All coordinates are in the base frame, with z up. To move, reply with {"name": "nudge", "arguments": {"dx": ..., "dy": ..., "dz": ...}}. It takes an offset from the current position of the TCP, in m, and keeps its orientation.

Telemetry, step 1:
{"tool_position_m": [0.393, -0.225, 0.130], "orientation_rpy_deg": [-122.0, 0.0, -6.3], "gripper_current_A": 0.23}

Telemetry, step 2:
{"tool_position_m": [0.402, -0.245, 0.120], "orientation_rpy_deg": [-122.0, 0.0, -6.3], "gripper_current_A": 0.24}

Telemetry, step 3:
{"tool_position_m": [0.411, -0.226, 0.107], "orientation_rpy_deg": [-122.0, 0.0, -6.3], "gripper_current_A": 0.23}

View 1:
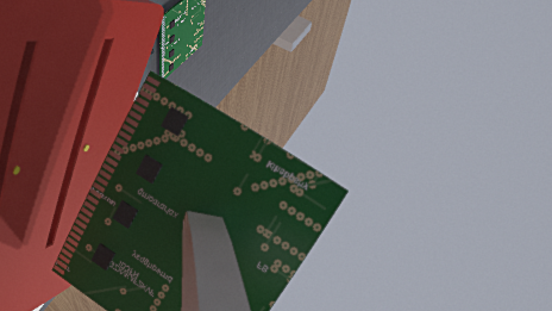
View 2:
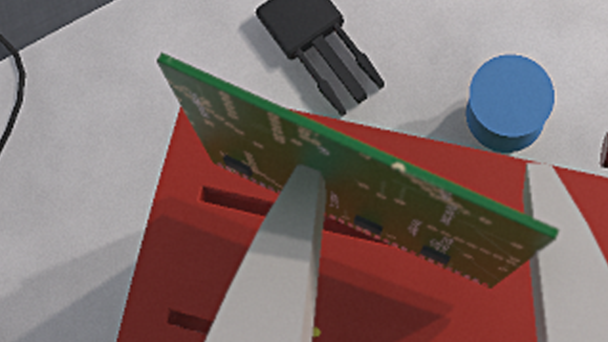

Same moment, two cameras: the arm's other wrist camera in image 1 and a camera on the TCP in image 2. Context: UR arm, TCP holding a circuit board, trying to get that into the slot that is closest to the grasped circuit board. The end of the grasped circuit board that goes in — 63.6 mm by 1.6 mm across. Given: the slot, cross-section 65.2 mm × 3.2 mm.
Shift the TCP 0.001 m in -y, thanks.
{"name": "nudge", "arguments": {"dx": 0.000, "dy": -0.001, "dz": 0.000}}

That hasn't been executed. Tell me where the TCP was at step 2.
[0.402, -0.245, 0.120]

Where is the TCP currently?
[0.411, -0.226, 0.107]
